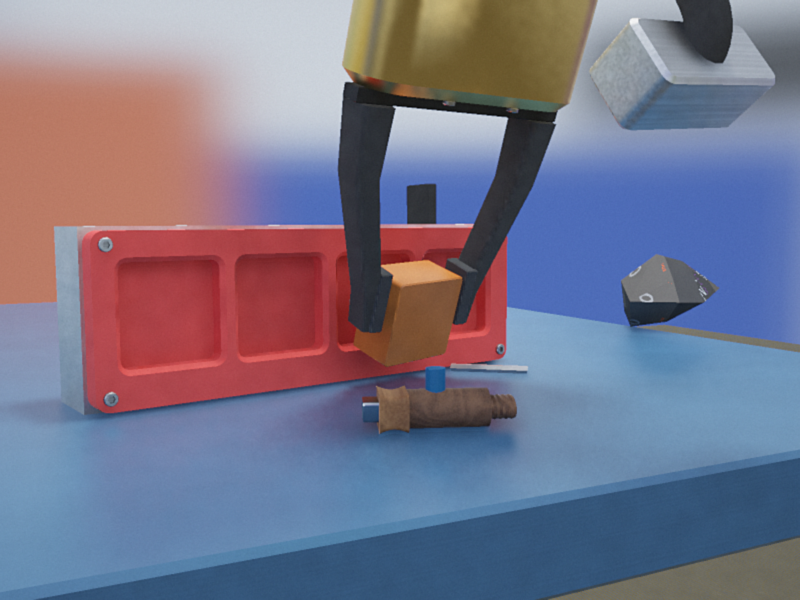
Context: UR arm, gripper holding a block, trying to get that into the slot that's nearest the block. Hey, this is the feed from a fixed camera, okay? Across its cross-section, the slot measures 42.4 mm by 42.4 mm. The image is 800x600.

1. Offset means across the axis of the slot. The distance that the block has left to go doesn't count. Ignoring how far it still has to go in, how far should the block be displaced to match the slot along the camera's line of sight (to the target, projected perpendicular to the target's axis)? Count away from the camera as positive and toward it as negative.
-1.2 mm
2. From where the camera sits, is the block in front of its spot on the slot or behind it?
behind
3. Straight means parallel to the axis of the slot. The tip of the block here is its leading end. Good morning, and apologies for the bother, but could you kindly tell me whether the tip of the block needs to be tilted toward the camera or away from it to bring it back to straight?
Away
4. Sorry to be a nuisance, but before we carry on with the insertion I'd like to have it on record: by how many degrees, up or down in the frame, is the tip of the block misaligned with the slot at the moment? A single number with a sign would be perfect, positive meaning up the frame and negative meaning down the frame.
+17°
